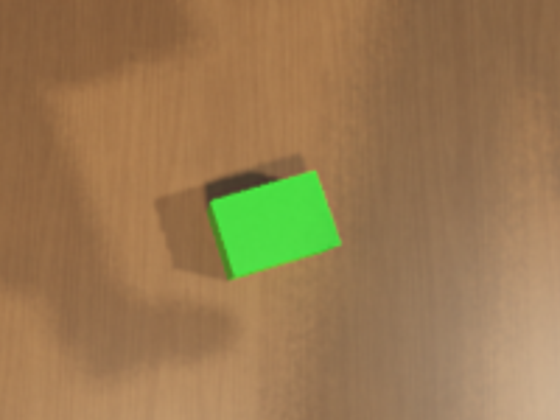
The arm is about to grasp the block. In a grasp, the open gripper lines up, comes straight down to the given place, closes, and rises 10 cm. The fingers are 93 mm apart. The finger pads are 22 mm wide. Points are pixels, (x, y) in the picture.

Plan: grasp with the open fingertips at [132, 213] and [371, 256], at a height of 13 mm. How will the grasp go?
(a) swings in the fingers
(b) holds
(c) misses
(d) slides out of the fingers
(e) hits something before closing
b
